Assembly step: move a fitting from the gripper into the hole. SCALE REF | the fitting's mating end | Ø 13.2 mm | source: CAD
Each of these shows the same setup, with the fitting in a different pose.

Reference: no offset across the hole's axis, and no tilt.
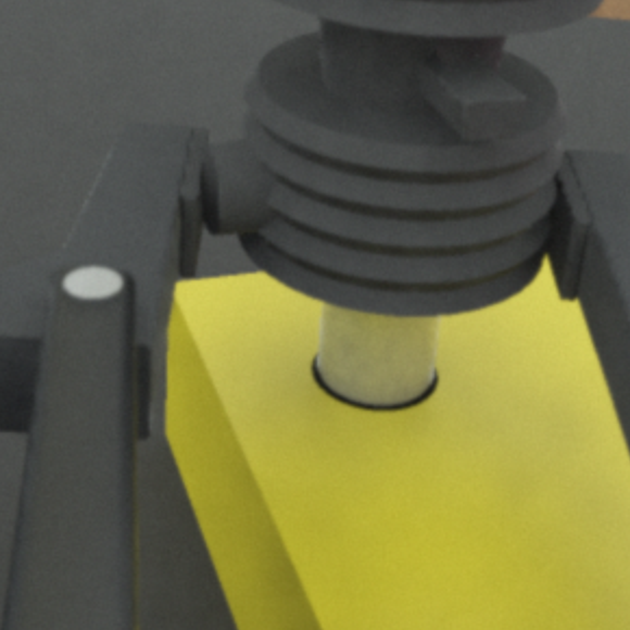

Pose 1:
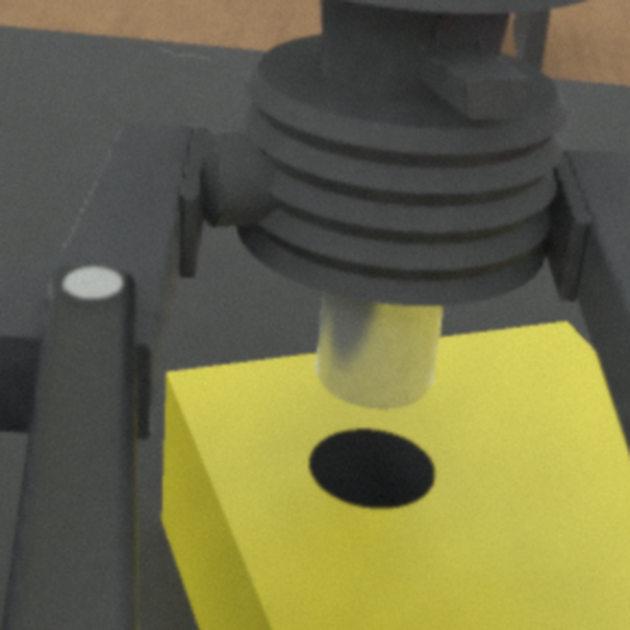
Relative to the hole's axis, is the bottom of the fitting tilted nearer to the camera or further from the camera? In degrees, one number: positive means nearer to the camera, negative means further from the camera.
+3
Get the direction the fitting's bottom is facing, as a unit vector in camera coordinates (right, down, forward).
[-0.07, 0.92, 0.38]

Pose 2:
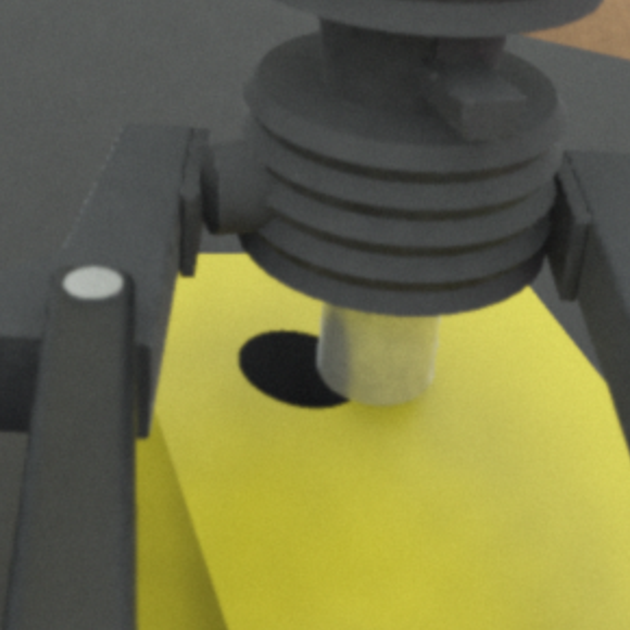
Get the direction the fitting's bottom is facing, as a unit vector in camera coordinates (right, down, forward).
[-0.06, 0.89, 0.44]

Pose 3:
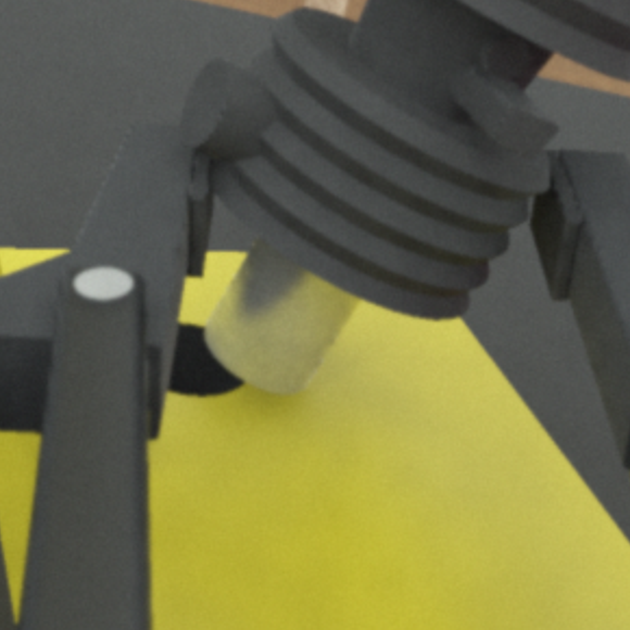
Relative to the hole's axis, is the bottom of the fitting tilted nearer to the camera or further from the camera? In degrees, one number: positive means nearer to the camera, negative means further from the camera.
+6
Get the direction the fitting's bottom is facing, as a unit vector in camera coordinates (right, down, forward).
[-0.48, 0.83, 0.29]

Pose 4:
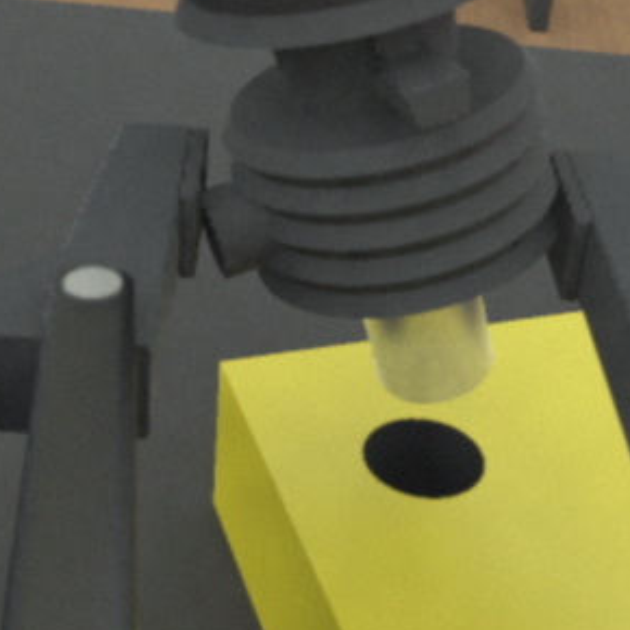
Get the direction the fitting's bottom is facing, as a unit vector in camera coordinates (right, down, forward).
[0.22, 0.88, 0.42]

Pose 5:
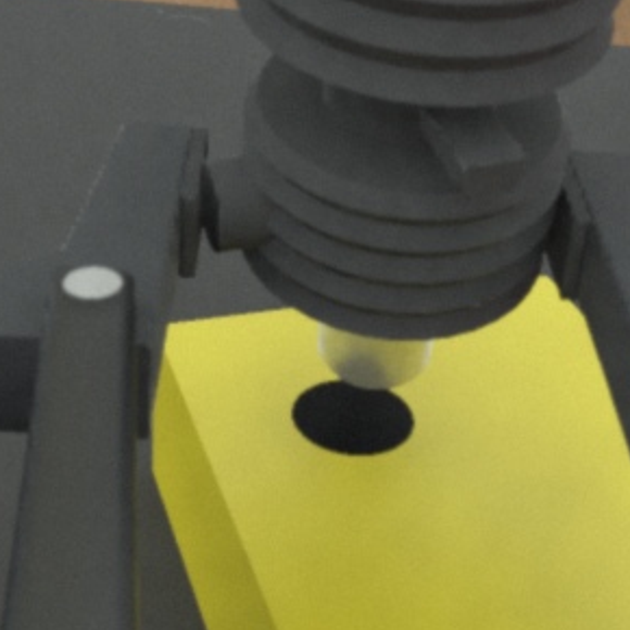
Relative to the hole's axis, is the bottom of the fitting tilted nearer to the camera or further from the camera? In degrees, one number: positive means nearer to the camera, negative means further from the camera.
-11
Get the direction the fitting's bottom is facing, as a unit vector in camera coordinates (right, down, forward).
[-0.06, 0.79, 0.61]

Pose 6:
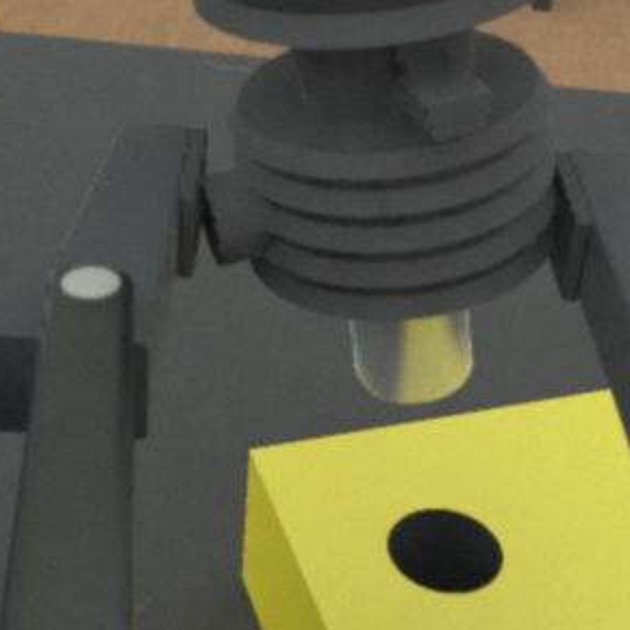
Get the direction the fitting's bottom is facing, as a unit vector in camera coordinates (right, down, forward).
[0.13, 0.88, 0.46]

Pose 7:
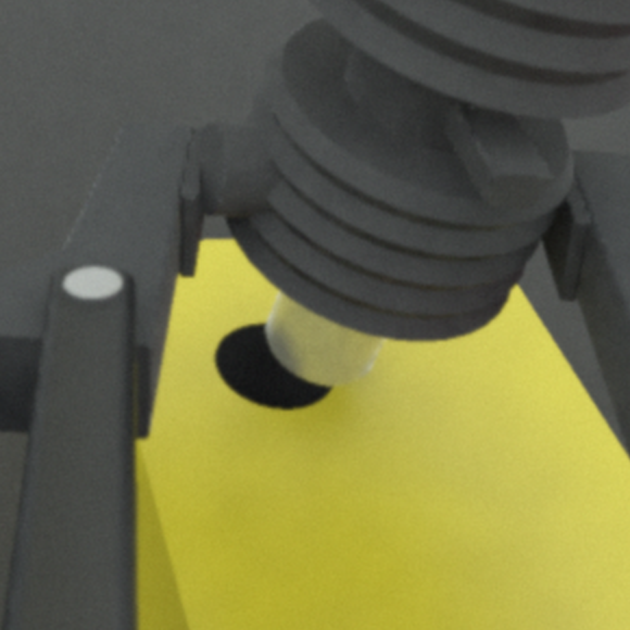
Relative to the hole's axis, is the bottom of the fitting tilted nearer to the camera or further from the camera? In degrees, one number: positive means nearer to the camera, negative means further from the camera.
-2
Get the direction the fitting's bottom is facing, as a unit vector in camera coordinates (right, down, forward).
[-0.28, 0.77, 0.58]
